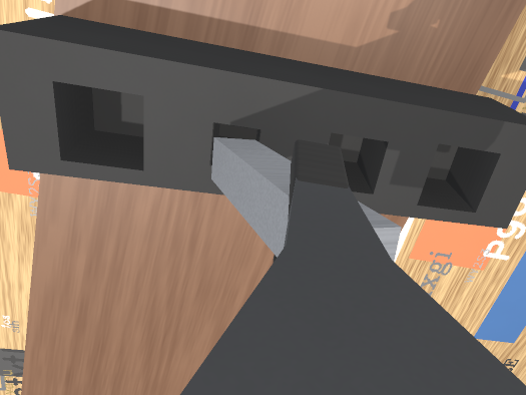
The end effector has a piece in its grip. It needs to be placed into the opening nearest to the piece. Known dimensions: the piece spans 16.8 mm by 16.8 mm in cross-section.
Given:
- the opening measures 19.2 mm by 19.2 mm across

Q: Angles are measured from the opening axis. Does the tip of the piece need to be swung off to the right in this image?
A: Yes.
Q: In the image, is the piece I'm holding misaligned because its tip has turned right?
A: No
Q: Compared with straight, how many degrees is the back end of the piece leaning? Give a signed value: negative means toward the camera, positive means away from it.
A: -12°
